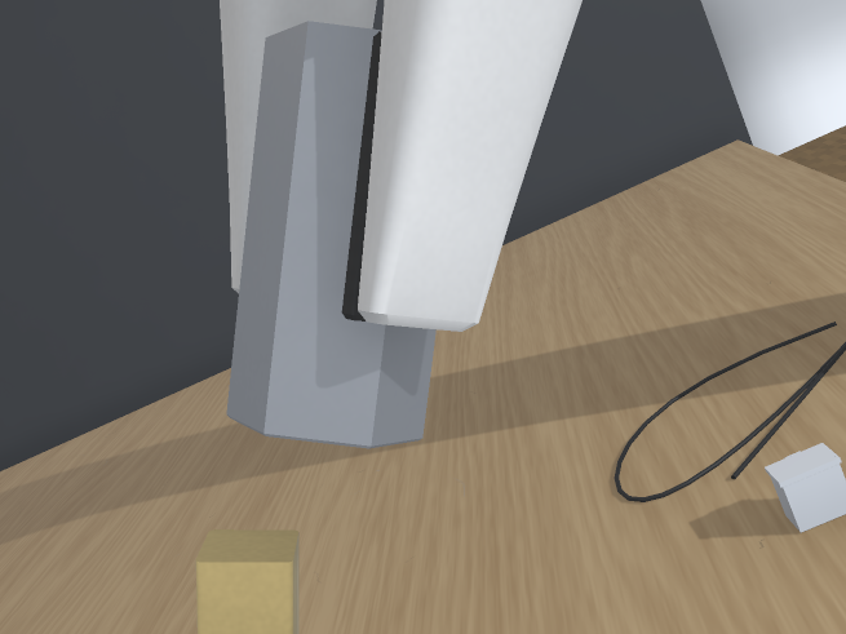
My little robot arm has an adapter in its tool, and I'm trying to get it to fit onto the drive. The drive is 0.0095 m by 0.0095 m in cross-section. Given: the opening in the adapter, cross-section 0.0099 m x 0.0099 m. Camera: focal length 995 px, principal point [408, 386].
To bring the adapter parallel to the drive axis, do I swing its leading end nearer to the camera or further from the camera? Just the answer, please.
further

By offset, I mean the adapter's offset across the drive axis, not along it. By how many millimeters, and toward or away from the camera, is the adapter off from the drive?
0.8 mm away from the camera.

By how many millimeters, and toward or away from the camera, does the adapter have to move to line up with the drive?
0.8 mm toward the camera.

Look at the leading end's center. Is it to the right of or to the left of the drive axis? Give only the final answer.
right

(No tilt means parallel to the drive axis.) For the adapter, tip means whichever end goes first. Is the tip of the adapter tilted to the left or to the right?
The tip is tilted to the left.

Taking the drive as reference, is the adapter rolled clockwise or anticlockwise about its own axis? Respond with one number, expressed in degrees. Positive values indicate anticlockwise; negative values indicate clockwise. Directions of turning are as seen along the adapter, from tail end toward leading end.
-32

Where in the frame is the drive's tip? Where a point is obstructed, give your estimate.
[249, 545]

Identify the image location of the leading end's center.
[324, 429]

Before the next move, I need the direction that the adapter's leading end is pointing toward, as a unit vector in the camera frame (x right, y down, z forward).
[-0.12, 0.99, 0.10]

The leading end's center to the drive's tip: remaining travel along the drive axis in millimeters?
11.9 mm

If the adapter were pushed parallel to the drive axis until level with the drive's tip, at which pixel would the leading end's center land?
[324, 541]
